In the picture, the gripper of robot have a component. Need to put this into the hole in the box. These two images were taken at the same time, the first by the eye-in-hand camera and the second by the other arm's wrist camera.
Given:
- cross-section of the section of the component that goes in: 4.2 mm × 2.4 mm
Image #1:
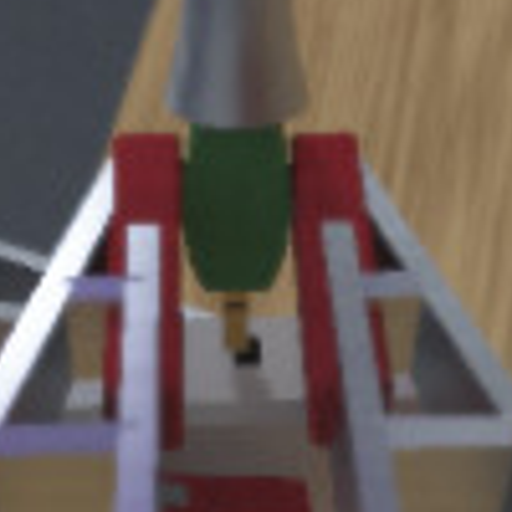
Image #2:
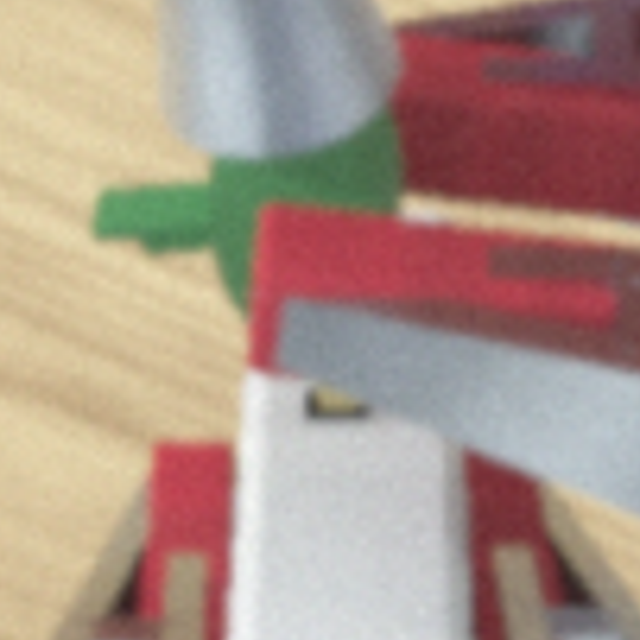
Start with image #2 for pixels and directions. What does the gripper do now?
Swing the component's tail end 10 deg right, pivoting on its tip. Twist it 3 deg counterclockwise, as seen from its tail end. Shift the component 1 mm left and 1 mm to the far side. Then push it straight in.

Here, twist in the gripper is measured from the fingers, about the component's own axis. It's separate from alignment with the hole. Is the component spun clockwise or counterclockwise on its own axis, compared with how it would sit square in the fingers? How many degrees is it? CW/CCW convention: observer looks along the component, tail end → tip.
Can't tell exactly from this view: probably between 9 deg clockwise and 19 deg counterclockwise. I'd look again from closer, or from another side.

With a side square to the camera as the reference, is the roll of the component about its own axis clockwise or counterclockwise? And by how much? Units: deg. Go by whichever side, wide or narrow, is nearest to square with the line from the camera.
Can't tell exactly from this view: probably between 18 deg clockwise and 13 deg counterclockwise. I'd look again from closer, or from another side.
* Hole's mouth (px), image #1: (246, 350)
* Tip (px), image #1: (235, 339)
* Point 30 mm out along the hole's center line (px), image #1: (253, 83)
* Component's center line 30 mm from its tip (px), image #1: (237, 37)
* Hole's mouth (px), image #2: (337, 405)
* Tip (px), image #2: (355, 393)
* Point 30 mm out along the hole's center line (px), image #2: (341, 7)
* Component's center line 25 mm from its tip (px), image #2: (277, 68)
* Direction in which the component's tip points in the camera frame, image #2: [0.16, 0.60, 0.79]
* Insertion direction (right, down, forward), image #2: [-0.02, 0.60, 0.80]
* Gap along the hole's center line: 2 mm
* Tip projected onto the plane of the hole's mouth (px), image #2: (354, 418)
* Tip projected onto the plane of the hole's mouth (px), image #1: (235, 358)
